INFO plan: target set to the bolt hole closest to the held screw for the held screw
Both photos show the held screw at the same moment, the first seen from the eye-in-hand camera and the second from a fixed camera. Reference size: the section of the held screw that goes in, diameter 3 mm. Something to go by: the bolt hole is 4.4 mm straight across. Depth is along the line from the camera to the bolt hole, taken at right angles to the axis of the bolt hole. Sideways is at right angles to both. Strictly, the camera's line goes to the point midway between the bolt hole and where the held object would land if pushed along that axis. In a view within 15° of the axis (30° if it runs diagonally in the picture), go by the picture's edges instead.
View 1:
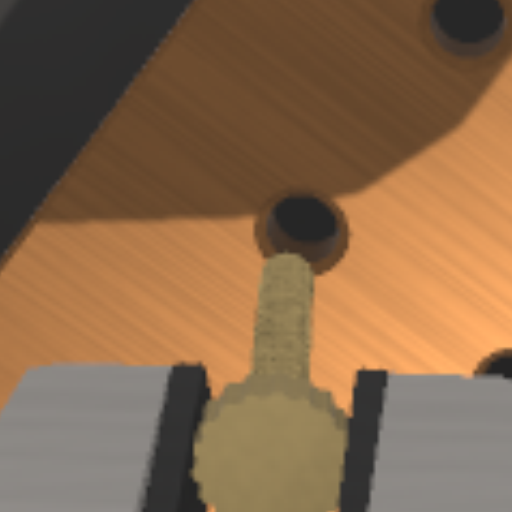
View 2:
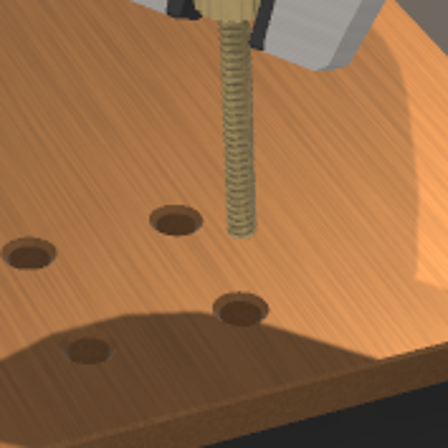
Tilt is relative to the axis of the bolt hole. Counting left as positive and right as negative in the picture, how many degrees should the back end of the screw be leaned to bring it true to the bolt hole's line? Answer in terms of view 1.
4°

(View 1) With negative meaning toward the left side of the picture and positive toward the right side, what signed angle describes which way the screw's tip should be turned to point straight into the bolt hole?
+4°
